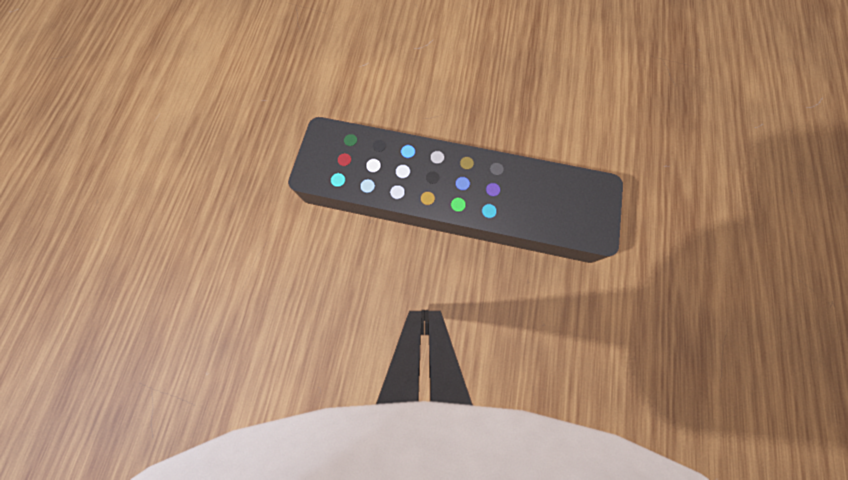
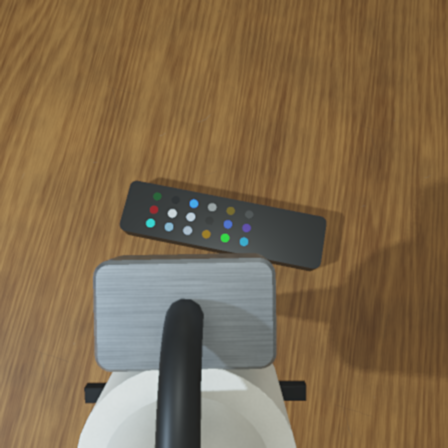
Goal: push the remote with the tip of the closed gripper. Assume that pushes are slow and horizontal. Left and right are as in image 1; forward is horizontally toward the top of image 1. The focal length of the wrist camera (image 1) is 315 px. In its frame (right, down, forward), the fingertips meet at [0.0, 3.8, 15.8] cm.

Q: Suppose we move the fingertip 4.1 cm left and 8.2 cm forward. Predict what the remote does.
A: It slides, and turns clockwise by about 15° (seen from above).

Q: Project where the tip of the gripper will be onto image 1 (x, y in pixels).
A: [351, 165]
